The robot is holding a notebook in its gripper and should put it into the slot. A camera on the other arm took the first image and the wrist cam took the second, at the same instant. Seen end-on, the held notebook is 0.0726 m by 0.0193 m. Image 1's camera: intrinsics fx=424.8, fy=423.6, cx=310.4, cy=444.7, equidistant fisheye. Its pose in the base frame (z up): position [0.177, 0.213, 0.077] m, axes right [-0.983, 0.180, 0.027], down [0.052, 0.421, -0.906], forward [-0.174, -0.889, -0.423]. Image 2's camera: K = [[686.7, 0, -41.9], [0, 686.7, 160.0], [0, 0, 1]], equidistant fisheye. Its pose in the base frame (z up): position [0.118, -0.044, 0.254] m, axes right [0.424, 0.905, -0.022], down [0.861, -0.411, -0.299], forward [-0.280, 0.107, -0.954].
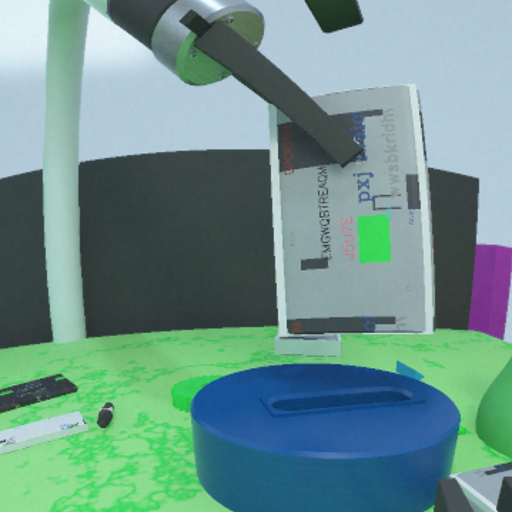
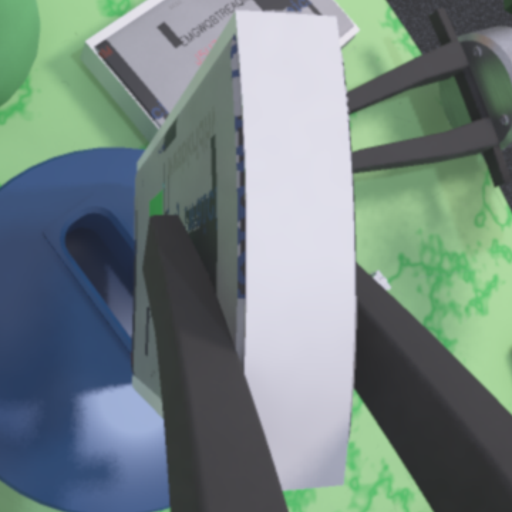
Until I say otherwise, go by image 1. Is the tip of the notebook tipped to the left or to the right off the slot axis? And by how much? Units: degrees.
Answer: right, 5 deg
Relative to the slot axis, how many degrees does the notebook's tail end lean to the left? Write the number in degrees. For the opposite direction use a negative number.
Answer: 5
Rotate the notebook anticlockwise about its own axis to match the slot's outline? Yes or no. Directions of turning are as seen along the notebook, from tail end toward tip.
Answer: yes
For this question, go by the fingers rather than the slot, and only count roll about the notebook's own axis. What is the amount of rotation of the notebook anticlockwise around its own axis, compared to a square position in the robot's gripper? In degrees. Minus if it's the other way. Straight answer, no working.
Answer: -3
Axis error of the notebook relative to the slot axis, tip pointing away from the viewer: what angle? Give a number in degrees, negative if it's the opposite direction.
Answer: -7
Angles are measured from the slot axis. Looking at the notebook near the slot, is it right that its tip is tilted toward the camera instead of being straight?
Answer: Yes
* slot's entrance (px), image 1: (344,397)
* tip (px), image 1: (358,333)
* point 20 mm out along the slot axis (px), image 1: (347,358)
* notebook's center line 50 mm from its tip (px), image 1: (353,229)
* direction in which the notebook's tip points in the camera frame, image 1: [0.05, 0.95, 0.31]
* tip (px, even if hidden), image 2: (163,272)
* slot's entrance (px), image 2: (137,298)
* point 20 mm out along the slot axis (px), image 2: (151,292)
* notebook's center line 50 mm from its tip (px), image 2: (197,265)
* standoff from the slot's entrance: 33.0 mm
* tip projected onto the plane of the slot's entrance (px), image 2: (139,285)
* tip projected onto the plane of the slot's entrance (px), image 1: (353,398)
